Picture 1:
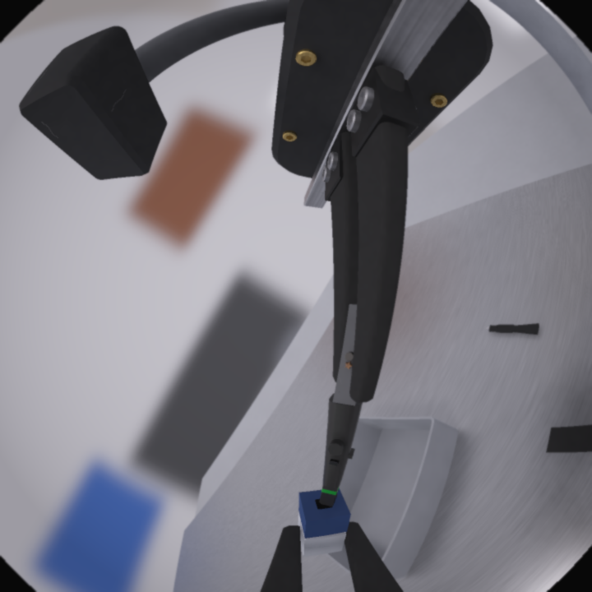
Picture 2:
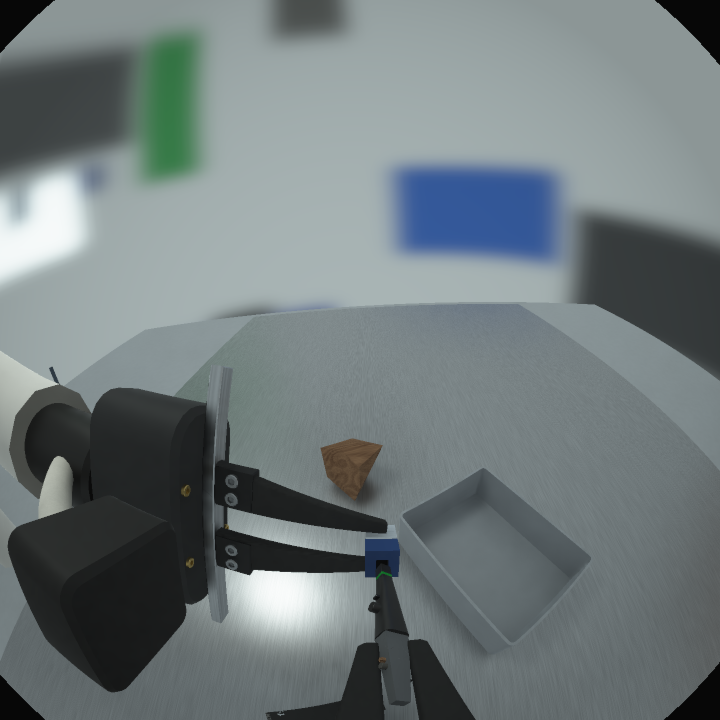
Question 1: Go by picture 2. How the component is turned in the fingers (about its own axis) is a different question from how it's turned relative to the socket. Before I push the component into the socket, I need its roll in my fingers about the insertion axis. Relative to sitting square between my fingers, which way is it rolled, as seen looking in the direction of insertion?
Clockwise
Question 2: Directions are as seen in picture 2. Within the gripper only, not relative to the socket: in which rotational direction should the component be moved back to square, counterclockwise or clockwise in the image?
Counterclockwise
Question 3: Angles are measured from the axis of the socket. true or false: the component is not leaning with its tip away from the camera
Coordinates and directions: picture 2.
true
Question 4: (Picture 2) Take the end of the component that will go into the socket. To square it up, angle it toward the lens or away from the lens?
Away from the lens
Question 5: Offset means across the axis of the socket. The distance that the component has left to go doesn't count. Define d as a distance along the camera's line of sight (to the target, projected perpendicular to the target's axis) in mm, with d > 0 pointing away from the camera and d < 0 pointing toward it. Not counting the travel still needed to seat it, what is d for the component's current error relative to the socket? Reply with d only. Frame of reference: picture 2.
1
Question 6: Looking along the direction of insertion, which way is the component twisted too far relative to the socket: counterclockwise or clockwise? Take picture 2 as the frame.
clockwise
